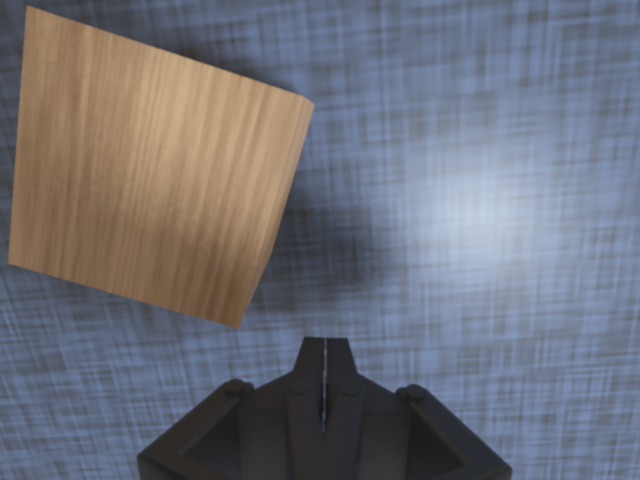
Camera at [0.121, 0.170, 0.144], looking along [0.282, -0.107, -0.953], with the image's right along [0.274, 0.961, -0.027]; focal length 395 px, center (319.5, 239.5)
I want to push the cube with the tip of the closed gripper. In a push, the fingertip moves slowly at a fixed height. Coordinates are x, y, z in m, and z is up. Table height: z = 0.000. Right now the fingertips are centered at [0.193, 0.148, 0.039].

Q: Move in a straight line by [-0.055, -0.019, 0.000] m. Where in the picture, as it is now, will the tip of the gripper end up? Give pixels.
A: [203, 218]

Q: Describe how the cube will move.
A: It slides, and turns clockwise by about 10° (seen from above).
